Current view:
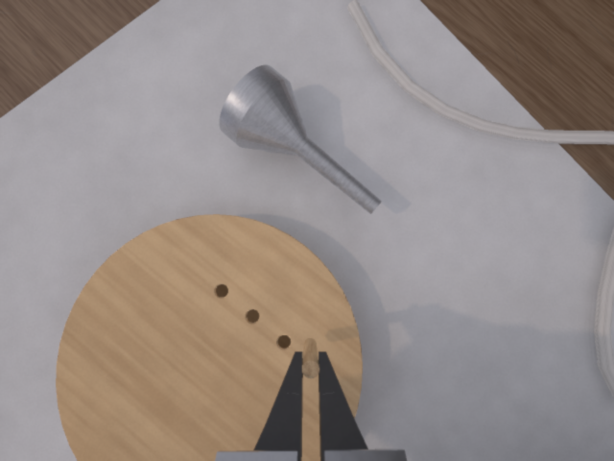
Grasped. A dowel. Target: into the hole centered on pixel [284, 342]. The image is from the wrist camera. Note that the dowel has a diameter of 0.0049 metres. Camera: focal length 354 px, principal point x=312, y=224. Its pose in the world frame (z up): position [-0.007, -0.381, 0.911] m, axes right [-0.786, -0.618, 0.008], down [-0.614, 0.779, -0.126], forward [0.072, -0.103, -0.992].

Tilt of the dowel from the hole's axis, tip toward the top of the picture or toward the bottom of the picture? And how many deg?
1° down

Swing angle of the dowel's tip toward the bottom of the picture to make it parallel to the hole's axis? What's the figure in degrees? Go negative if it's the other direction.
-1

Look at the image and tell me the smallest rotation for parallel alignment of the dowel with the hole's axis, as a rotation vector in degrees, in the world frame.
[-1, 0, 0]

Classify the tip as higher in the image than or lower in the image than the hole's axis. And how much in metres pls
0.001 m higher

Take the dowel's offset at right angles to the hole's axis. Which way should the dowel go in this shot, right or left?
It should go left.

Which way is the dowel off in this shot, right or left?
It's off to the right.

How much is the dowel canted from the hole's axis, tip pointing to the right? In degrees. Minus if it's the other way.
0

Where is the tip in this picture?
x=310, y=344

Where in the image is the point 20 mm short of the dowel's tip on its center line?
x=310, y=355

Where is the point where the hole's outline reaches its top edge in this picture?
x=284, y=335

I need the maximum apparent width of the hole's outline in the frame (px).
14

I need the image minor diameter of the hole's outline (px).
13

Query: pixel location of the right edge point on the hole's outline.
x=290, y=342

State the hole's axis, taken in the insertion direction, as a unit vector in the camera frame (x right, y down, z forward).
[-0.01, 0.13, 0.99]

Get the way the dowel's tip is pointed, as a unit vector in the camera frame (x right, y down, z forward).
[-0.01, 0.14, 0.99]

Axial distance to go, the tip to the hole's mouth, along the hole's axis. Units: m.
Unclear from nearly end-on: about 0.000 to 0.015 m. A side view would help.

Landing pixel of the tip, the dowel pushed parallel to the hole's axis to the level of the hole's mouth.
x=310, y=339

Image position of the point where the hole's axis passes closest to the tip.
x=282, y=347
